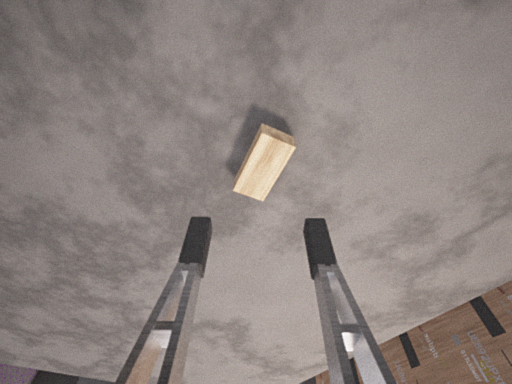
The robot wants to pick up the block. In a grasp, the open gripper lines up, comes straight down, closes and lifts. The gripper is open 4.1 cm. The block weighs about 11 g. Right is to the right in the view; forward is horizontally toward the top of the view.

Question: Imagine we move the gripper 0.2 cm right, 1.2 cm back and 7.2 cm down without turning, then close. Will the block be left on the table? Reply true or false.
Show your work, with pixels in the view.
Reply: Open fingertips: (232, 161) and (291, 162)
Their height above the table: 1.0 cm
Way in: clear.
The fingers overlap it by 0.5 cm from their tips.
Width at the pads: 2.8 cm
Once gripped, the pads press on it about 15° from head-on.
Weight: about 11 g
Center of mass: (262, 164), 0.4 cm horizontally from the middle of where it's gripped
The pads can hold that.
Answer: false
